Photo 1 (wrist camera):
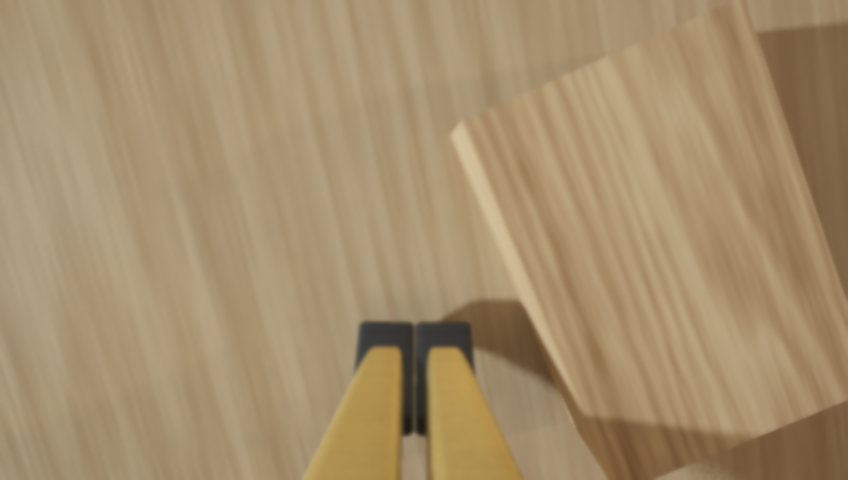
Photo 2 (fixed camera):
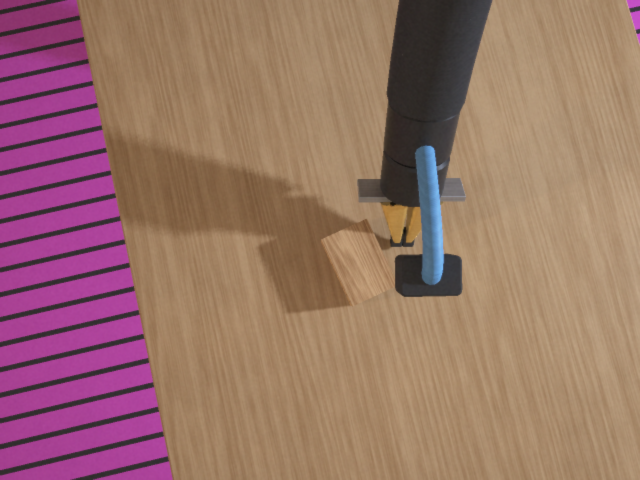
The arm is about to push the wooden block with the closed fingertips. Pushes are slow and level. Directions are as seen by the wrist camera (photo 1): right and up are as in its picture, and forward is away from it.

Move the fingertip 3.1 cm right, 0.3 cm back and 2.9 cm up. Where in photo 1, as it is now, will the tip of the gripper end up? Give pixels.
(581, 178)

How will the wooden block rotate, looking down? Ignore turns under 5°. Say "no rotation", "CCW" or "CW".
CW

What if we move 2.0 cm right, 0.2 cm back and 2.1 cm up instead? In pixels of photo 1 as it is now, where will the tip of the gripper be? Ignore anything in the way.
(520, 225)

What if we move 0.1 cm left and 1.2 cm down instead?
(411, 398)

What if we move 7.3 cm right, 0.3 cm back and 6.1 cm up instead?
(807, 8)

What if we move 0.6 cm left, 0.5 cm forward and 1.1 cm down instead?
(387, 384)
